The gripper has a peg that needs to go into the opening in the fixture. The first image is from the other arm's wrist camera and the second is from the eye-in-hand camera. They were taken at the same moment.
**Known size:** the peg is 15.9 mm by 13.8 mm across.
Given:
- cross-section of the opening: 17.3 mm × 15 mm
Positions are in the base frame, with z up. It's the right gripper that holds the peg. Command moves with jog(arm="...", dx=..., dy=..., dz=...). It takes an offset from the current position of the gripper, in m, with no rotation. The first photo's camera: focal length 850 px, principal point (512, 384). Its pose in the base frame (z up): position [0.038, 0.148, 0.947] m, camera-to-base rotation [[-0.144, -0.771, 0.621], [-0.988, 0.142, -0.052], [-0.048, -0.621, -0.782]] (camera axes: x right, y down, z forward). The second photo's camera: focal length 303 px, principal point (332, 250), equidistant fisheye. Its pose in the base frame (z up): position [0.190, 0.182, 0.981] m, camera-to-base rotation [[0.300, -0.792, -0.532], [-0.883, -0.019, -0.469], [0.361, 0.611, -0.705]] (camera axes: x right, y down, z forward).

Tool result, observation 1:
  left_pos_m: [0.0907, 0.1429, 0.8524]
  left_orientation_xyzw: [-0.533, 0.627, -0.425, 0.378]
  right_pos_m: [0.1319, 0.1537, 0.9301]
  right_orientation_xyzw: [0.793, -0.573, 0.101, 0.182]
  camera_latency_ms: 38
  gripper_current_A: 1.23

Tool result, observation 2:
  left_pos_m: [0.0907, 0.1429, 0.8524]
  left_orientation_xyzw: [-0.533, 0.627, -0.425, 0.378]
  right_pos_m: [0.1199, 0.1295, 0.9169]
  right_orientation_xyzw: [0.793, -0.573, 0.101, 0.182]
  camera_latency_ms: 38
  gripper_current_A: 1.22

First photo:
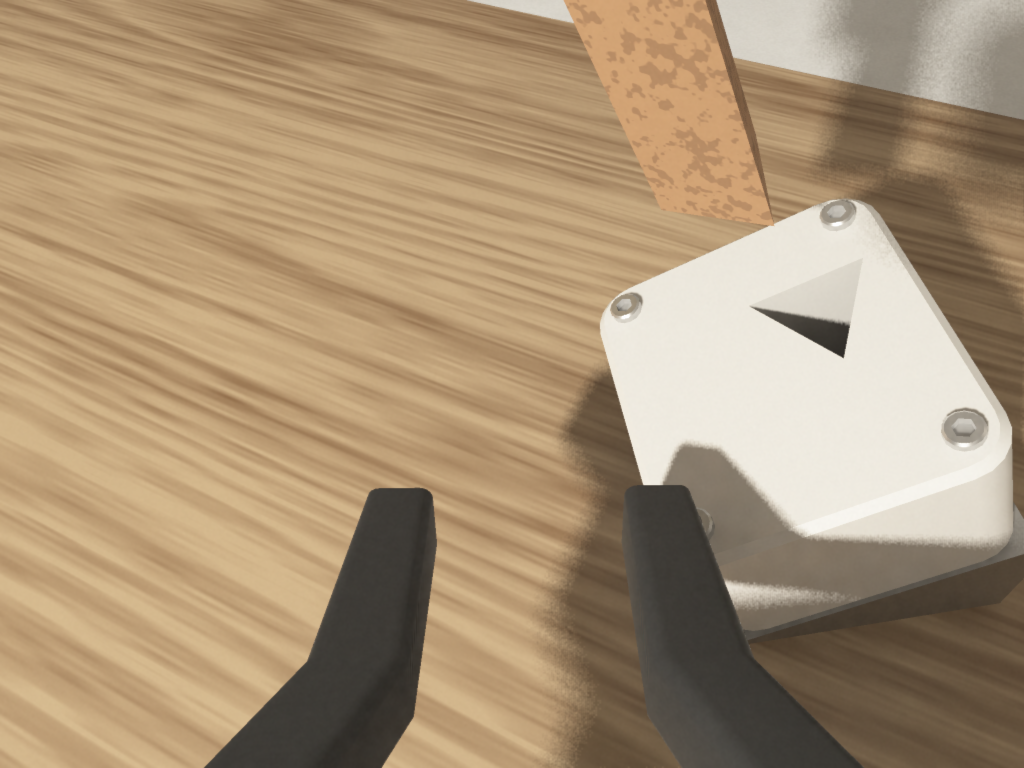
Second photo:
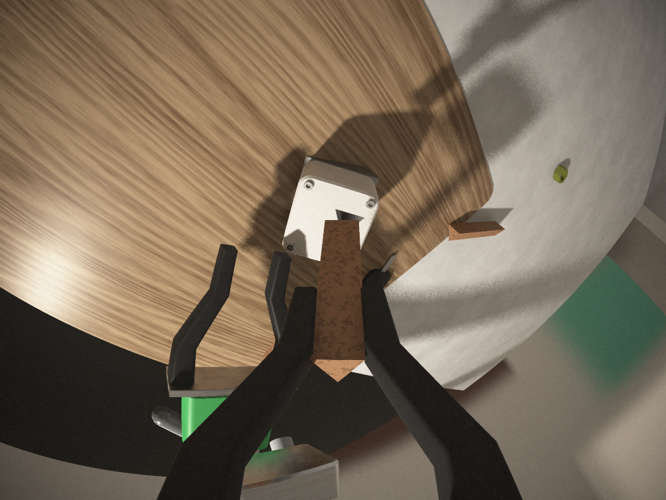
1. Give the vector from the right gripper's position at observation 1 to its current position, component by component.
[-0.0120, -0.0242, -0.0132]
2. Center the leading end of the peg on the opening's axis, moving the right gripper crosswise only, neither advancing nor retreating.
jog(arm="right", dx=-0.0065, dy=-0.0049, dz=0.0021)
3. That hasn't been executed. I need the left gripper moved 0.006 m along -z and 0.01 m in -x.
jog(arm="left", dx=-0.0100, dy=0.0000, dz=-0.0060)
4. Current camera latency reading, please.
38 ms
